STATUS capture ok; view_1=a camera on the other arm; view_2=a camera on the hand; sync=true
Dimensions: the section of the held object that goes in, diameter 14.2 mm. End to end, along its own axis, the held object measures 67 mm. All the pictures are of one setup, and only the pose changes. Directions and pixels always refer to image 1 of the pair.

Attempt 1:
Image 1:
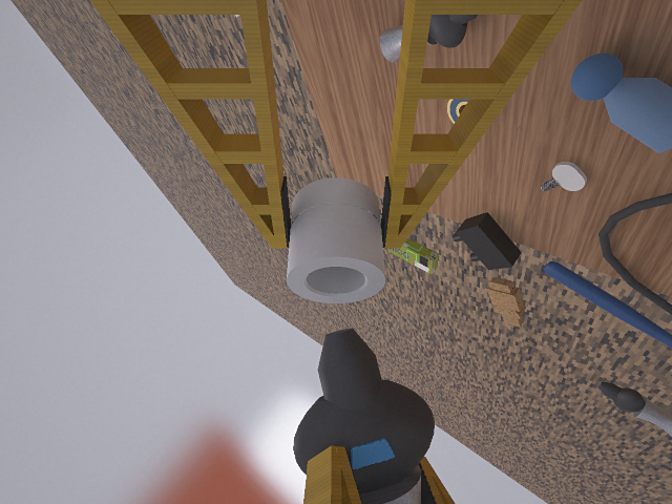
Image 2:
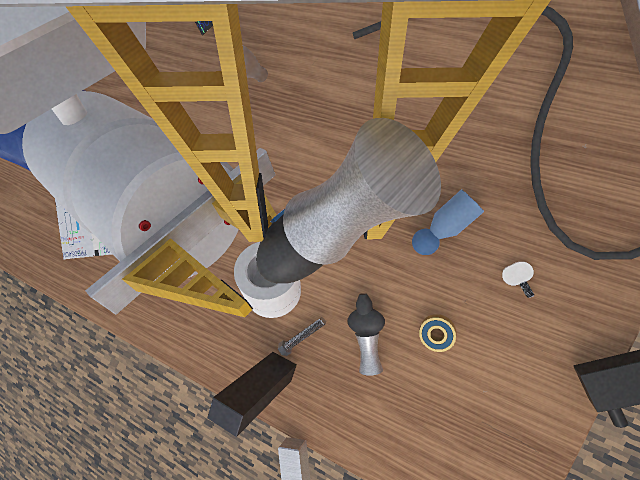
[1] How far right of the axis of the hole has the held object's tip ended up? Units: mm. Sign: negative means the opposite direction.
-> +0.7

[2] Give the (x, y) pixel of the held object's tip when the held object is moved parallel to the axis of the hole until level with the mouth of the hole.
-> (338, 290)

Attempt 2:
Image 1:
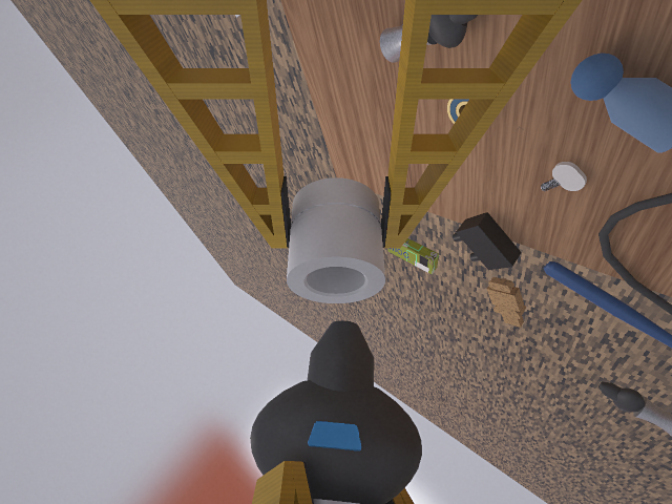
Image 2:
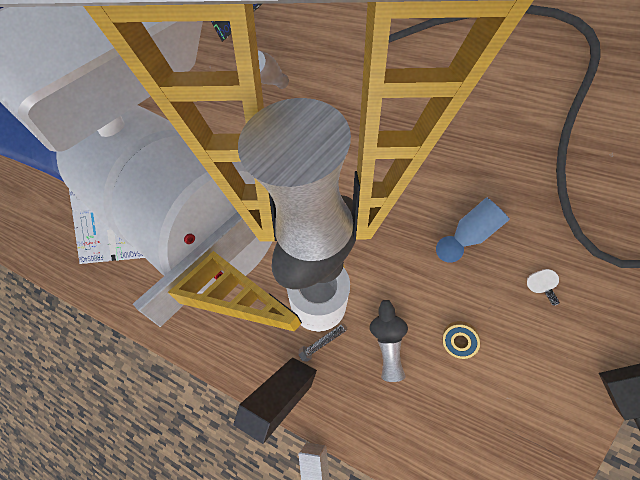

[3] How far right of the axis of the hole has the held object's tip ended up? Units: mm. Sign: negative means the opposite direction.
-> +2.0

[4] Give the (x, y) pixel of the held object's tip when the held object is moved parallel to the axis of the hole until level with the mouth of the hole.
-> (344, 284)

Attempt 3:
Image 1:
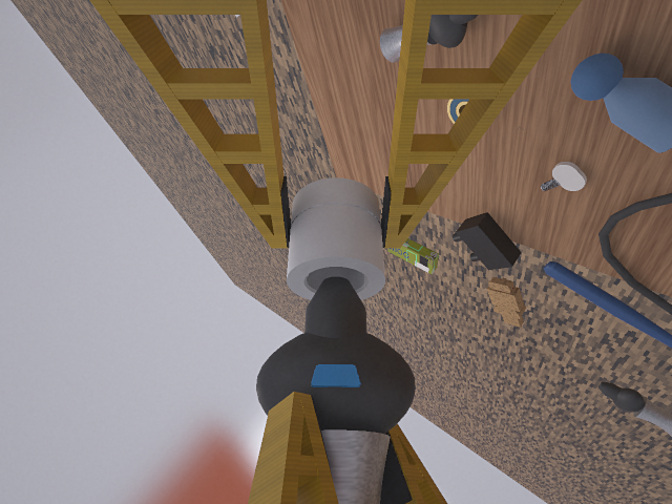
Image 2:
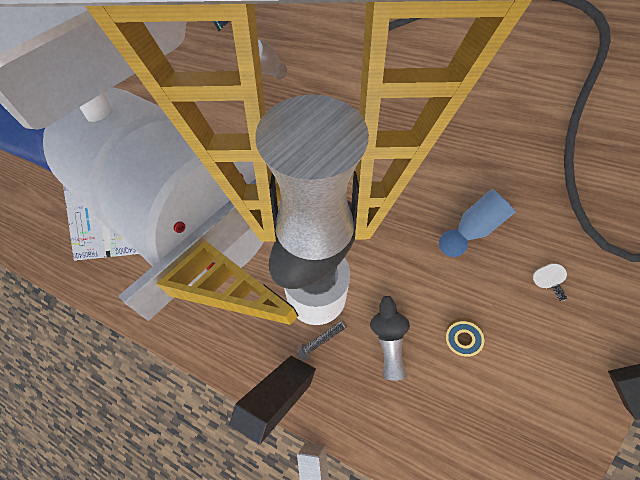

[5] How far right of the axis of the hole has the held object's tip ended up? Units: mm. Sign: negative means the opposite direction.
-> 0.0

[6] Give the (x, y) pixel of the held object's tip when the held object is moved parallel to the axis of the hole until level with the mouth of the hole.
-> (336, 282)
